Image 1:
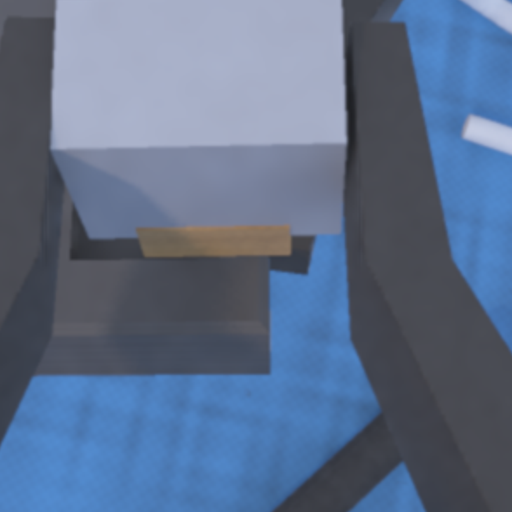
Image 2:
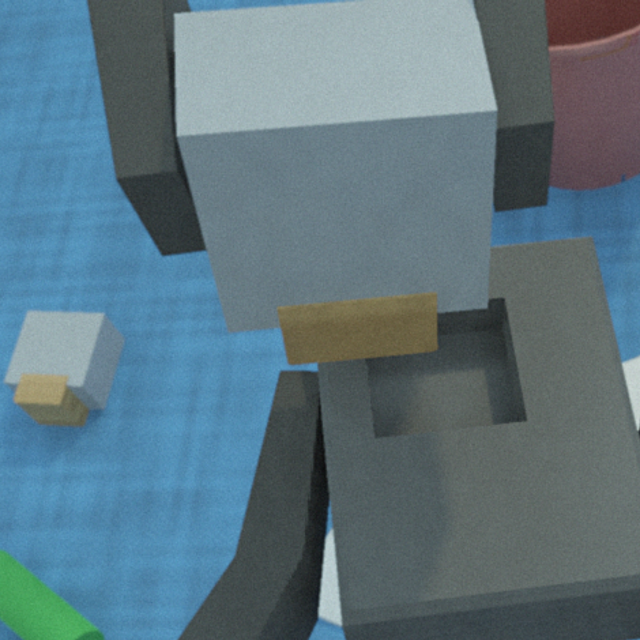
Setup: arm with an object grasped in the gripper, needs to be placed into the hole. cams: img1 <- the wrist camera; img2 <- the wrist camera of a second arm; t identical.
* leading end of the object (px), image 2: (356,303)
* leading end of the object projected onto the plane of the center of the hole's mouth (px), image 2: (362,347)
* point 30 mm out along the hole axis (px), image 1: (116,57)
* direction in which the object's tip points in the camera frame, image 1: [0.07, 0.36, 0.93]
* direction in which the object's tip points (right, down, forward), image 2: [-0.03, 0.50, 0.87]
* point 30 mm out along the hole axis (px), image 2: (437,161)
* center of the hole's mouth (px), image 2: (441,365)
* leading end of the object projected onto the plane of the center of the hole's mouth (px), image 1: (221,218)
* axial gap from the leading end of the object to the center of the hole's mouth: 8 mm
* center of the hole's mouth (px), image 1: (145,190)
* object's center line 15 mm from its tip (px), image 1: (208,133)

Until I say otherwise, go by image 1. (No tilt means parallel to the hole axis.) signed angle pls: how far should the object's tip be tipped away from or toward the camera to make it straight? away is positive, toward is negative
-3°
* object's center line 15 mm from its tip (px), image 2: (345,193)
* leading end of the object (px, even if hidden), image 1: (218,189)

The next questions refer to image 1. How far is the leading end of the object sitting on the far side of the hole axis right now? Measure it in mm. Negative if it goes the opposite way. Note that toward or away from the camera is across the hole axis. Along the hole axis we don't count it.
-5

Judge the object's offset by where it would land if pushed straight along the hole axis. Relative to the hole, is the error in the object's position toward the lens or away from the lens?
Toward the lens
